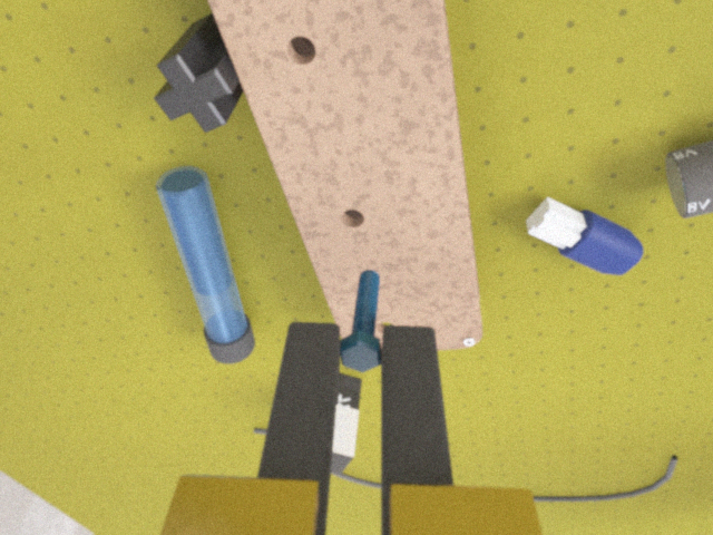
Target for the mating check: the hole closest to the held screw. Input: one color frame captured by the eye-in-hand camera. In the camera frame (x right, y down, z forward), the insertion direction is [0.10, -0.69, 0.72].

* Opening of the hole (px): (352, 218)
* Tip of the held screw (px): (369, 277)
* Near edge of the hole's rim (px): (353, 209)
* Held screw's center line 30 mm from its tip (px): (360, 358)
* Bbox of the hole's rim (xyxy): [341, 209, 364, 227]
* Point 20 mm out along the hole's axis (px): (345, 261)
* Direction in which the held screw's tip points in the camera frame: [0.09, -0.61, 0.78]
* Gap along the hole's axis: 28 mm
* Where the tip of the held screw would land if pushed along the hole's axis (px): (376, 214)
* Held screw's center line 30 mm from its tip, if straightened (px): (359, 366)
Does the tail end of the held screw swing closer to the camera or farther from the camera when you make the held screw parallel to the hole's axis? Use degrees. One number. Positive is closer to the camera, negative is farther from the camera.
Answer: -6
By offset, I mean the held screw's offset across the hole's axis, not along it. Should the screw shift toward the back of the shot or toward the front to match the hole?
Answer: Toward the back
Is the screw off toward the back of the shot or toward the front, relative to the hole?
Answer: Toward the front
